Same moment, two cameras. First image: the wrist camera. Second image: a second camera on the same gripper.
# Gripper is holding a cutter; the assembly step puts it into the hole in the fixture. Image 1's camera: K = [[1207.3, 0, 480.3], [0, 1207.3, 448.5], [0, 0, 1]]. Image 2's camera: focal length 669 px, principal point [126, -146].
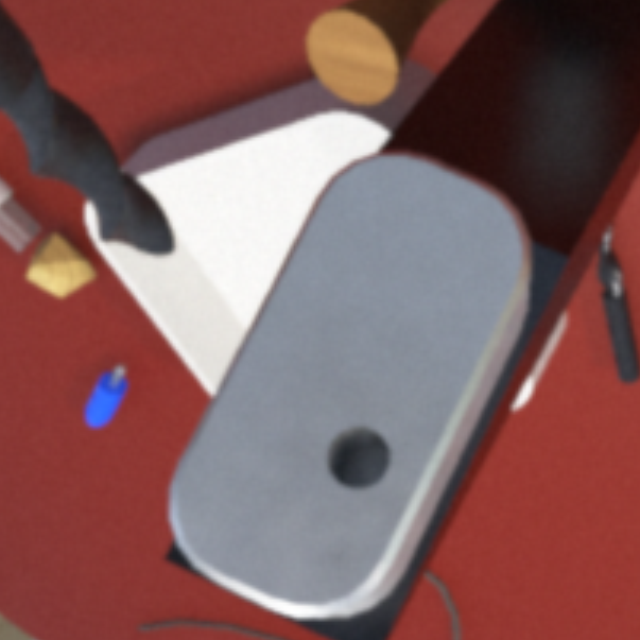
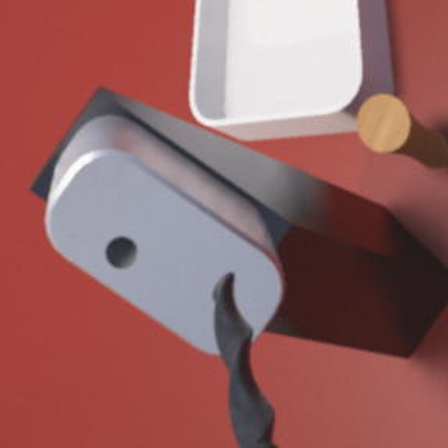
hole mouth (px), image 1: [358, 457]
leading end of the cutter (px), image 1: [145, 237]
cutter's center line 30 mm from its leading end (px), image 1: [40, 121]
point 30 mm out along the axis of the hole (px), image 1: [327, 420]
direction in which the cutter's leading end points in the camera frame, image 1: [0.01, 0.14, 0.99]
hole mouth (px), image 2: [121, 252]
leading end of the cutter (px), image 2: [223, 287]
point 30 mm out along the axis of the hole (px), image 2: [120, 335]
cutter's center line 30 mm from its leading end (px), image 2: [251, 408]
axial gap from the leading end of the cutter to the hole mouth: 37.9 mm
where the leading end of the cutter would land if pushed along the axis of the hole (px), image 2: [202, 193]
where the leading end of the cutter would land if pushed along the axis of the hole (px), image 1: [224, 325]
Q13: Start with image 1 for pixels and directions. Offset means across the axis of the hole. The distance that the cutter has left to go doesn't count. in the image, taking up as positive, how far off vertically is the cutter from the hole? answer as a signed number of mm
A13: +18.4 mm
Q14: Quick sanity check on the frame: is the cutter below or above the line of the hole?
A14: Above
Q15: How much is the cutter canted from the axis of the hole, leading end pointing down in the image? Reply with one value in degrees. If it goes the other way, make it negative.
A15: 0
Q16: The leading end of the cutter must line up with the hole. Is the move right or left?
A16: right
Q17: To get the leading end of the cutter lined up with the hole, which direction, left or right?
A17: right
